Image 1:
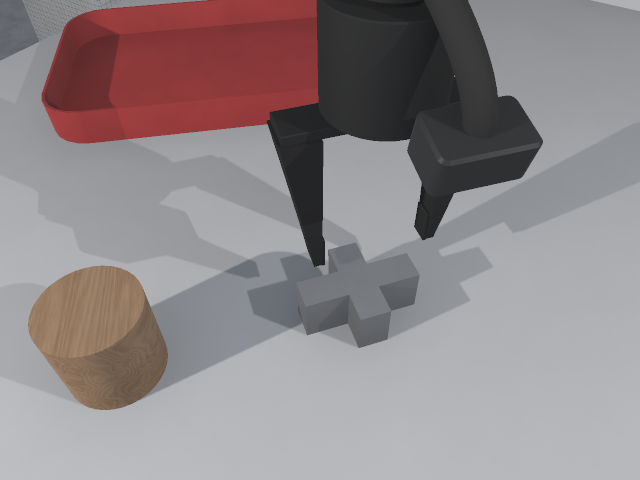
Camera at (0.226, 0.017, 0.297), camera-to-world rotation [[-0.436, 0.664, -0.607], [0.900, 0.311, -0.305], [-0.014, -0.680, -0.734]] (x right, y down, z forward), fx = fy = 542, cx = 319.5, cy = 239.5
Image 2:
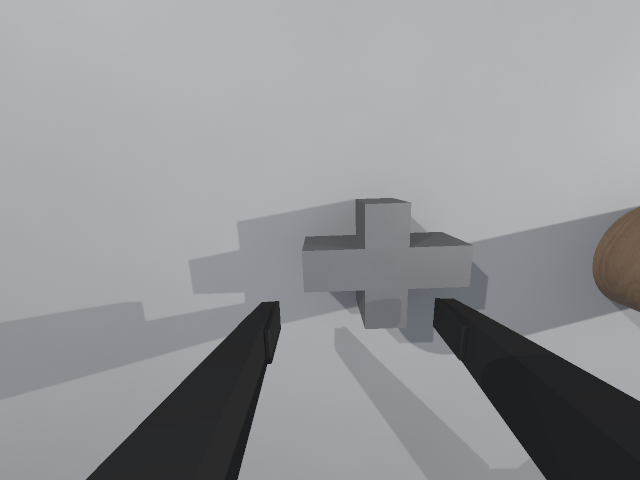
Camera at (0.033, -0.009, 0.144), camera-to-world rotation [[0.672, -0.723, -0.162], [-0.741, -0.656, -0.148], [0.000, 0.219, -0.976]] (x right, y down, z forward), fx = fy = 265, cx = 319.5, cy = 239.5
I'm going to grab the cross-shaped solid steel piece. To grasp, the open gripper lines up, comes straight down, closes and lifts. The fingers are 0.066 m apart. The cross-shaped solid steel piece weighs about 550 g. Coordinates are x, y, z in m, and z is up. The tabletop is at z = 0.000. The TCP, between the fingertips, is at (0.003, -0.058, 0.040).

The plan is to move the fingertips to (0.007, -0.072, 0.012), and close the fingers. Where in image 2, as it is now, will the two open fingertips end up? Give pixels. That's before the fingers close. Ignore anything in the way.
(311, 299) and (434, 297)

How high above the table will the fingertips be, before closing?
0.012 m

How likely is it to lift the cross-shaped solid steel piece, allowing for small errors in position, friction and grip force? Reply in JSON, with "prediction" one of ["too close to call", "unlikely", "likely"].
{"prediction": "likely"}
